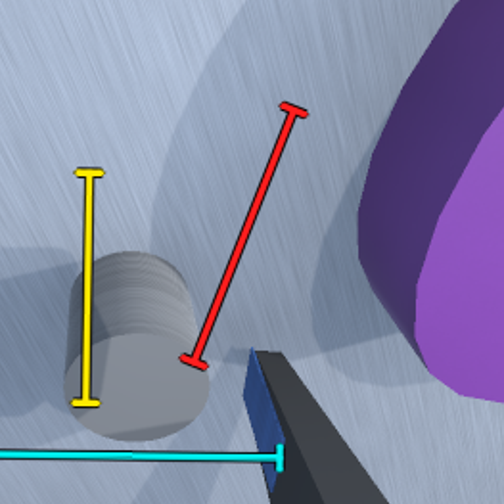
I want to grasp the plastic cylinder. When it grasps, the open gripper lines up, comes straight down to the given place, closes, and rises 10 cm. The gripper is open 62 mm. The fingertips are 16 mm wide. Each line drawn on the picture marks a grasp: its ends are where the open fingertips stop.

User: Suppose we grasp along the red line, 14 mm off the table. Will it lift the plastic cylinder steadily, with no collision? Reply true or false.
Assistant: false
